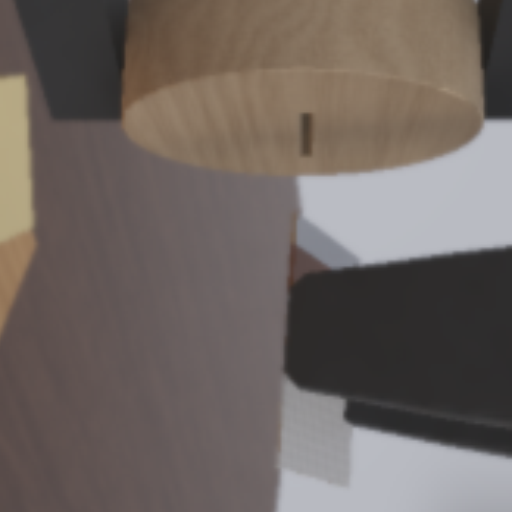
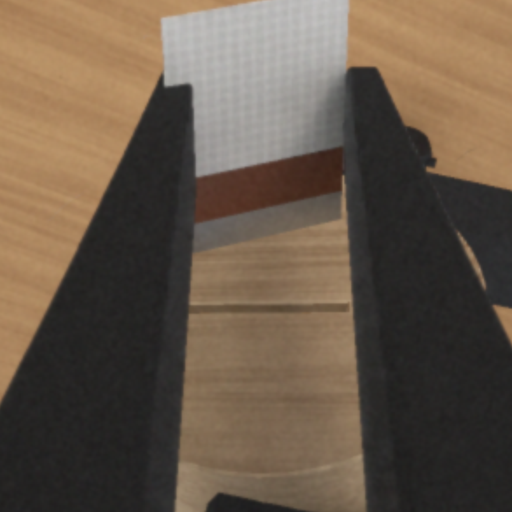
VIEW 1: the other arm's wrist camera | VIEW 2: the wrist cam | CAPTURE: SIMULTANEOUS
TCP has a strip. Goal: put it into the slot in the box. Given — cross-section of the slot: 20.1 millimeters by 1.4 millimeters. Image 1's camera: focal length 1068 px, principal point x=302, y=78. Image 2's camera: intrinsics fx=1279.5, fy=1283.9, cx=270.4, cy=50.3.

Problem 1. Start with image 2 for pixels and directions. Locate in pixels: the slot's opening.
x=262, y=306

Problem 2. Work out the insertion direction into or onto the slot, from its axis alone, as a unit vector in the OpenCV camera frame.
[0.13, 0.82, 0.56]

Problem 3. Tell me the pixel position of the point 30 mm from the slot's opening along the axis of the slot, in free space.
x=225, y=105

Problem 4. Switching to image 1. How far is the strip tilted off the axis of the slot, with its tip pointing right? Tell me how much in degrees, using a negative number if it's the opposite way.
+3.6

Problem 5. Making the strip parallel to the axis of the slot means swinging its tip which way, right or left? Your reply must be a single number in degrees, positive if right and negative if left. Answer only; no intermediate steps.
-3.6

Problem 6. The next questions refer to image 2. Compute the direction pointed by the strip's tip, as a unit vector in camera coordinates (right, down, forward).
[0.00, 0.85, 0.52]

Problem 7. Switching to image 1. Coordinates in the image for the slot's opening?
x=305, y=136

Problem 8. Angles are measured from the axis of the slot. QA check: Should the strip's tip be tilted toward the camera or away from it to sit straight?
The tip should be tilted 7.0° toward the camera.

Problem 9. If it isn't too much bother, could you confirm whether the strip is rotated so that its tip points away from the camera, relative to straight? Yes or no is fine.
Yes

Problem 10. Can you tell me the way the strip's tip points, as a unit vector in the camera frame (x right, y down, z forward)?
[0.06, -0.89, 0.44]

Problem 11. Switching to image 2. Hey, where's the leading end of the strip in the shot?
x=258, y=236

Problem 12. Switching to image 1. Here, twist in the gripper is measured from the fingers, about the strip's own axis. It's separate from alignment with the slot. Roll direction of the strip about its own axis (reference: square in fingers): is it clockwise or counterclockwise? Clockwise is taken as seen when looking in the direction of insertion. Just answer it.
counterclockwise

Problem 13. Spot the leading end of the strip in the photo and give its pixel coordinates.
x=328, y=237

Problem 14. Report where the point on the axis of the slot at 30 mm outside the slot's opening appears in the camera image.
x=306, y=365

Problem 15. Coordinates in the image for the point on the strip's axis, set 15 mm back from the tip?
x=321, y=353

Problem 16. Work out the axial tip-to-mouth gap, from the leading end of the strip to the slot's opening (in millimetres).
14.0

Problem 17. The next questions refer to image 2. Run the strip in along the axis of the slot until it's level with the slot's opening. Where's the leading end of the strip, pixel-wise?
x=274, y=325

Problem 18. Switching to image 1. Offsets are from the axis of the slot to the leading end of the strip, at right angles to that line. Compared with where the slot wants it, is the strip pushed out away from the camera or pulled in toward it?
Pulled in

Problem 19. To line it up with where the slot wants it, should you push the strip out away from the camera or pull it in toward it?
Push out

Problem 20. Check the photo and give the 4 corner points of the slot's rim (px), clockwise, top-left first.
x=300, y=114, x=311, y=114, x=310, y=156, x=300, y=156

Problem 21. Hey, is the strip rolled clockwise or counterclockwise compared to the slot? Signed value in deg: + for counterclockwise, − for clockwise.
+26.2

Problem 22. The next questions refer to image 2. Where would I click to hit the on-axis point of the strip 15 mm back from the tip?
x=257, y=124

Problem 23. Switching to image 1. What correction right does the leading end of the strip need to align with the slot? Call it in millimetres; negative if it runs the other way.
-2.9

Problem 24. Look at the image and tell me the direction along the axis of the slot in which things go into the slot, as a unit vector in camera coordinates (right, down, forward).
[0.00, -0.94, 0.33]

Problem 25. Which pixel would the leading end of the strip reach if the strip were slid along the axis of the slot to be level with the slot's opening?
x=327, y=133
